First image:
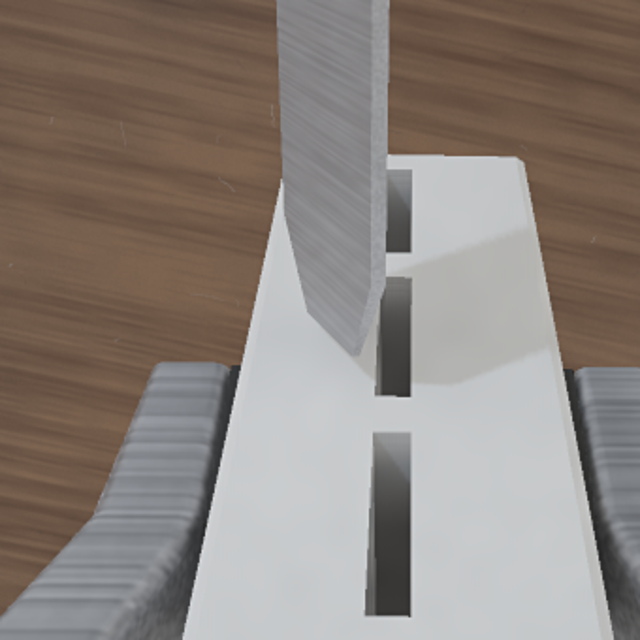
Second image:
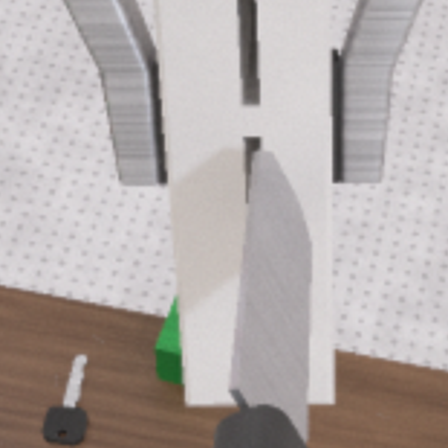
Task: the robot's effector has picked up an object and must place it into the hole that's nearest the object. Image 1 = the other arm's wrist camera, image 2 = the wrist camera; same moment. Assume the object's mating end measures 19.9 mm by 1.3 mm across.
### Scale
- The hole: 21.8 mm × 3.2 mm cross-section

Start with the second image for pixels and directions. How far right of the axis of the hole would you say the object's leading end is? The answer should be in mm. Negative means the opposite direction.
5

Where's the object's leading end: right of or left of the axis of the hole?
right

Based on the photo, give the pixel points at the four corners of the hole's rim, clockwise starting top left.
(243, 136), (261, 136), (266, 253), (248, 253)

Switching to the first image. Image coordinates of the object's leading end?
(332, 333)

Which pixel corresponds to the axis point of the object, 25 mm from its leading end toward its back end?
(328, 36)

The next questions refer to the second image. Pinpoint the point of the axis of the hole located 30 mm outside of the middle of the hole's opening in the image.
(248, 266)

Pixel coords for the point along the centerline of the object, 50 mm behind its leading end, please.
(274, 338)

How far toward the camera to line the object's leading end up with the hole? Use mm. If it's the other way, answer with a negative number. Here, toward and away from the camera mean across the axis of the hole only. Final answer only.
-5

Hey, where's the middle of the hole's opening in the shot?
(254, 196)

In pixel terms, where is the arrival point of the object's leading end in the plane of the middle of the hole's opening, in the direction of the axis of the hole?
(285, 173)

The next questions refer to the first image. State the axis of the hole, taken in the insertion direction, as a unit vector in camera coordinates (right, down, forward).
[-0.03, 0.77, 0.63]

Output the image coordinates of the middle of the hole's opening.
(394, 332)

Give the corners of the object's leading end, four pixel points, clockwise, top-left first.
(307, 311), (313, 310), (359, 356), (352, 357)

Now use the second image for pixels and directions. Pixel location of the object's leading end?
(284, 178)

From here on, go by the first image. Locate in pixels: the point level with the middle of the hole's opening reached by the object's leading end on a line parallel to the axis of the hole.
(333, 355)

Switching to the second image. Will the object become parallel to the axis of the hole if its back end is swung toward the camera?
yes

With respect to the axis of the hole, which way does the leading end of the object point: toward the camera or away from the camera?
toward

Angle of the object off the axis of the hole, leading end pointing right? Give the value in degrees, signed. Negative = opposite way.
0

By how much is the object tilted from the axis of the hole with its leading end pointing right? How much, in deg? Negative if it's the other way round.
0

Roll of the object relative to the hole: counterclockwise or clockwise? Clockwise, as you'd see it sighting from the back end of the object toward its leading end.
counterclockwise
